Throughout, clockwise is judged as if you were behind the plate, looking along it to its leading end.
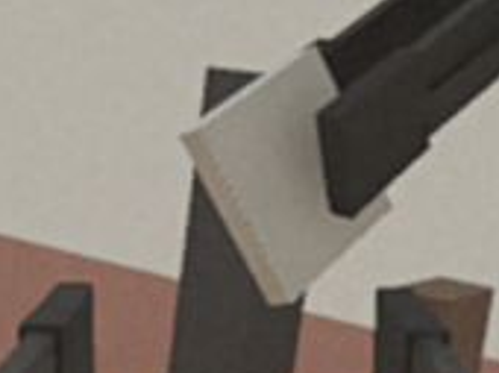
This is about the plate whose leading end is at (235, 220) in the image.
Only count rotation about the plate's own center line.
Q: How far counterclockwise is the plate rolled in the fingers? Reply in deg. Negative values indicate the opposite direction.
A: -23
